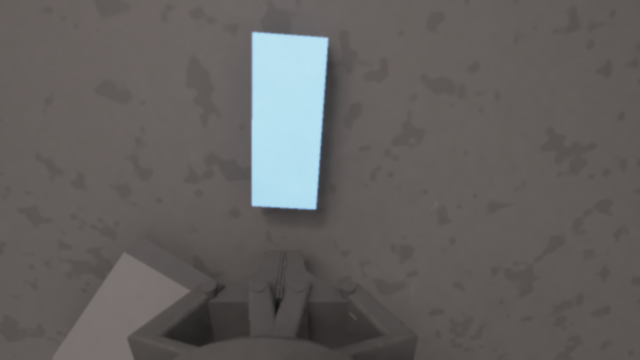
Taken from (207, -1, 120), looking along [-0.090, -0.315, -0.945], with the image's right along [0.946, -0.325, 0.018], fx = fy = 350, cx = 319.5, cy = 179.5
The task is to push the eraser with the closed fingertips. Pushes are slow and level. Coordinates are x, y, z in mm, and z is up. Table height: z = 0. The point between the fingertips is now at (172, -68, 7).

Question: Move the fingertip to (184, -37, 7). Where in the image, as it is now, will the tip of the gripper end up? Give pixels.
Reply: (286, 187)

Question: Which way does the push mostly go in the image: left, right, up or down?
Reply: up

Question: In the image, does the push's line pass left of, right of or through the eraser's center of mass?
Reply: Through it

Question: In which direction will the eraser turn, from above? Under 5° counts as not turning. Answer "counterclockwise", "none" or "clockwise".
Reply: none
